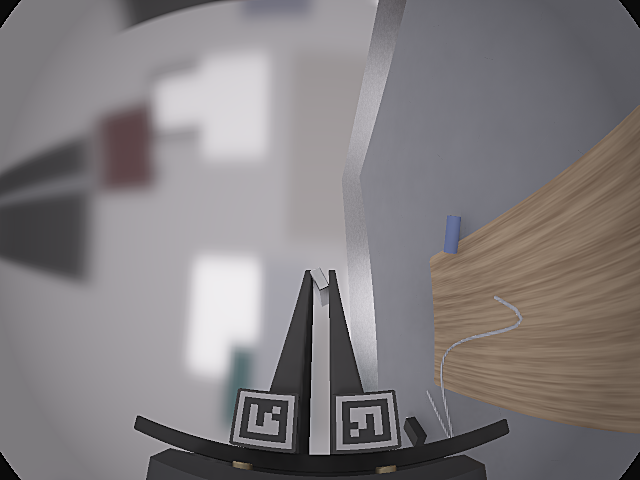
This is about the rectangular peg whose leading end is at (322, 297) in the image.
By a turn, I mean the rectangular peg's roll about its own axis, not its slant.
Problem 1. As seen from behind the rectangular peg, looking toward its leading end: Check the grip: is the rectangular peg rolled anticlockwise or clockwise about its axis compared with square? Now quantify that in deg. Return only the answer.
26.0° anticlockwise
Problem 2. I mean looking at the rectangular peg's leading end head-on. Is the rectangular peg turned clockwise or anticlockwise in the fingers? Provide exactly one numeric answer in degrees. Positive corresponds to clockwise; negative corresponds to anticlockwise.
+26.0
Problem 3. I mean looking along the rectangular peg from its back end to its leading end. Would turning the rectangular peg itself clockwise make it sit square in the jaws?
Yes
